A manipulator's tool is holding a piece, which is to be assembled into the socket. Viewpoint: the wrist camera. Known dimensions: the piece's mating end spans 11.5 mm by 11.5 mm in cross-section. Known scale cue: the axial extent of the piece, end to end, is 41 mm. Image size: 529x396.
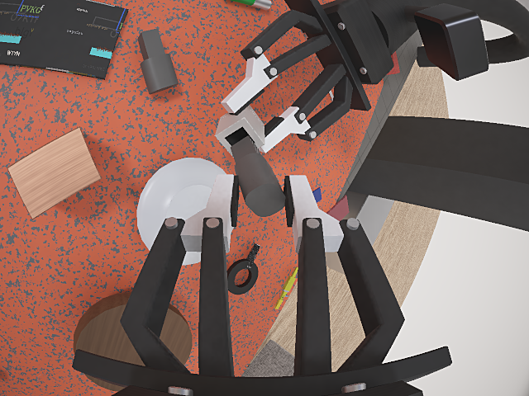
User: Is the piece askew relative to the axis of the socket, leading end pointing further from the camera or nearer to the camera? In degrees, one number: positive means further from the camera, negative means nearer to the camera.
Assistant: -2
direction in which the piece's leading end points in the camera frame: [-0.27, -0.69, 0.67]
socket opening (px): (239, 140)
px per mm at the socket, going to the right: 1.9
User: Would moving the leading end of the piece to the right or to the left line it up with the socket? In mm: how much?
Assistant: 2.8 mm left
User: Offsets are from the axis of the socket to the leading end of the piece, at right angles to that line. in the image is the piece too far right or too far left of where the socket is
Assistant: too far right
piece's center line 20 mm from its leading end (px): (254, 170)
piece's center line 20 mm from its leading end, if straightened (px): (242, 169)
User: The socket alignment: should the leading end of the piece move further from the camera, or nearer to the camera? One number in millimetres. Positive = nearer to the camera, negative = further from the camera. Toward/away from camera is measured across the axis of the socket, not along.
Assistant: +3.0
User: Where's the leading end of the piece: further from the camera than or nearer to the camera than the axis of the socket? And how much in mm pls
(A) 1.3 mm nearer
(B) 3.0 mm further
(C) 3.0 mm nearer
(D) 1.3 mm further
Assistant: B
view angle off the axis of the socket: 29°
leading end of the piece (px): (244, 147)
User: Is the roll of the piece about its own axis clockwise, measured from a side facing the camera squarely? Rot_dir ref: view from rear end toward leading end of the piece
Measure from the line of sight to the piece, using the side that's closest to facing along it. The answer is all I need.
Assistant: no
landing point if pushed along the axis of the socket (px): (244, 145)
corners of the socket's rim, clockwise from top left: (224, 137), (242, 126), (255, 142), (237, 153)
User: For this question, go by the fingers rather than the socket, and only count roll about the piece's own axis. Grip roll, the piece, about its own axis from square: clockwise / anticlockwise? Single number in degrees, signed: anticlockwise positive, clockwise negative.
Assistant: +30
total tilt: 16°
